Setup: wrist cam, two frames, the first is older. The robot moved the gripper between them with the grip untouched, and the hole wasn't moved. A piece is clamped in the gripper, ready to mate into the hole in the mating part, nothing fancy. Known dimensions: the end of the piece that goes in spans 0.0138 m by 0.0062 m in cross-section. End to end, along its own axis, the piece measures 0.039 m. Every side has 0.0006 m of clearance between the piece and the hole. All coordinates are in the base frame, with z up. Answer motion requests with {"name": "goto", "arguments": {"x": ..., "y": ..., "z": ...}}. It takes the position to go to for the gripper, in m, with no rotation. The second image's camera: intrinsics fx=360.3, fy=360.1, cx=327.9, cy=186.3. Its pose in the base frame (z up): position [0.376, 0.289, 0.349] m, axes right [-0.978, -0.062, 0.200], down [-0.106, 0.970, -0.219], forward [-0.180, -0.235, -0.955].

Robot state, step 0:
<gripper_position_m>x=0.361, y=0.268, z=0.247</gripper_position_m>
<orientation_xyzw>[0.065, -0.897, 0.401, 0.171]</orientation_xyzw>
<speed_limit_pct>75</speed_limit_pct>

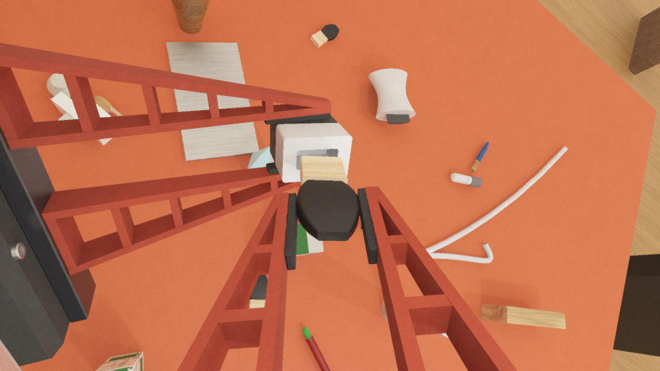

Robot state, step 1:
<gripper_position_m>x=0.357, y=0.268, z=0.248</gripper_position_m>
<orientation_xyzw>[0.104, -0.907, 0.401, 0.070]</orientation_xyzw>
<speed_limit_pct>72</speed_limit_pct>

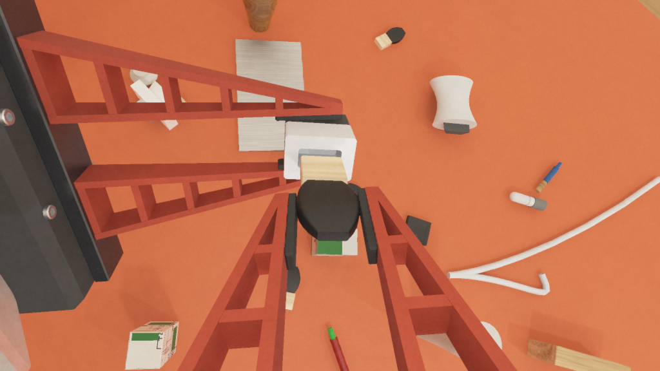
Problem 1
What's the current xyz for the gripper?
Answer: x=0.357, y=0.268, z=0.248
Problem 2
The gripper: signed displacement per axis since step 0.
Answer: x=-0.004, y=0.000, z=0.001
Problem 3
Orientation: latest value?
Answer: [0.104, -0.907, 0.401, 0.070]
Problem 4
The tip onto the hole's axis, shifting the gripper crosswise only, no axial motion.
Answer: {"name": "goto", "arguments": {"x": 0.357, "y": 0.268, "z": 0.248}}
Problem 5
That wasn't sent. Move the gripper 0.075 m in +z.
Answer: {"name": "goto", "arguments": {"x": 0.357, "y": 0.268, "z": 0.323}}
